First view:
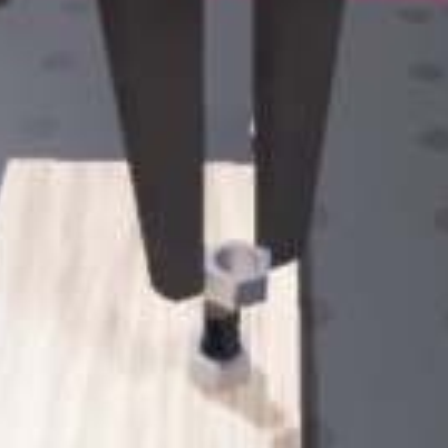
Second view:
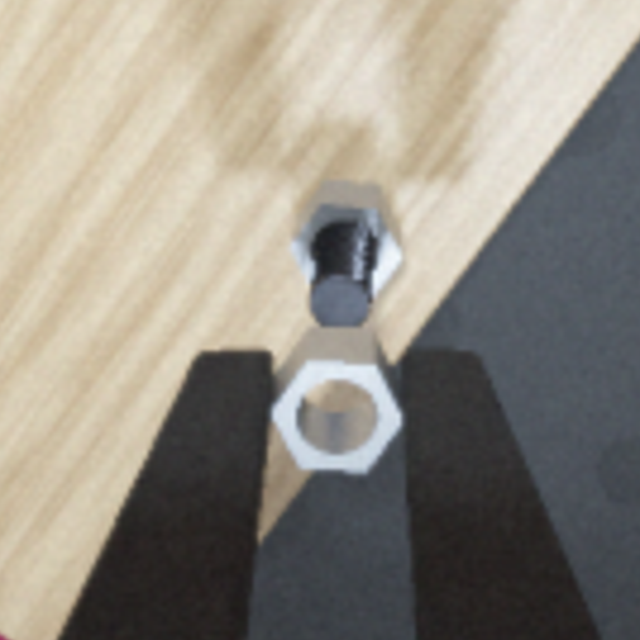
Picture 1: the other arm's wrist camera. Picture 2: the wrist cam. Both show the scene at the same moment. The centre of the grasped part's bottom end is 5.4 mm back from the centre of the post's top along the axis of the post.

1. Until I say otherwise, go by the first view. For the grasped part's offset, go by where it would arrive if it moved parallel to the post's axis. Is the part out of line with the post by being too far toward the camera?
Yes
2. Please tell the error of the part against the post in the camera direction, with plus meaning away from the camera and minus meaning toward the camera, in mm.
-2.5 mm
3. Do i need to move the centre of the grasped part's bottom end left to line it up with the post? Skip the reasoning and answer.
yes
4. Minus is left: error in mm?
1.9 mm
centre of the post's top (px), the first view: (221, 305)
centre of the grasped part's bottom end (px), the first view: (234, 288)
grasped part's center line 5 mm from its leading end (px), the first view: (236, 261)
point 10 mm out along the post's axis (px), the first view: (221, 252)
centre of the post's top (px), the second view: (339, 304)
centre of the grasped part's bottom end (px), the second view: (337, 375)
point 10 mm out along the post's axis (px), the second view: (330, 378)
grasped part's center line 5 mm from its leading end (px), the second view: (337, 416)
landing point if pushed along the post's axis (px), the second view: (341, 336)
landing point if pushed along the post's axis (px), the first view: (233, 316)
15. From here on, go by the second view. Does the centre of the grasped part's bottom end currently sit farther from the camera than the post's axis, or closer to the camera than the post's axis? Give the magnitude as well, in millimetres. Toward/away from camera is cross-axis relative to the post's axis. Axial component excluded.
3.1 mm farther
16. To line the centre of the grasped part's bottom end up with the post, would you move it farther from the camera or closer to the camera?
closer
